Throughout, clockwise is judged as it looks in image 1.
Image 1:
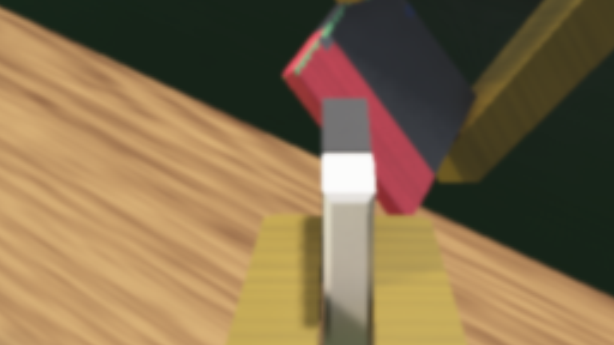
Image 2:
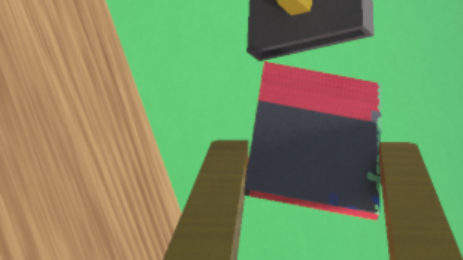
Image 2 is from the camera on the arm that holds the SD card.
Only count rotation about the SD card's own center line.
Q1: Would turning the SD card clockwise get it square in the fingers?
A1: yes
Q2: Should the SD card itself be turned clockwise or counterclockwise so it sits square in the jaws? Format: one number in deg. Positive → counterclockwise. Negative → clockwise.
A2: -10
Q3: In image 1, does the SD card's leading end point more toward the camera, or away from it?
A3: toward
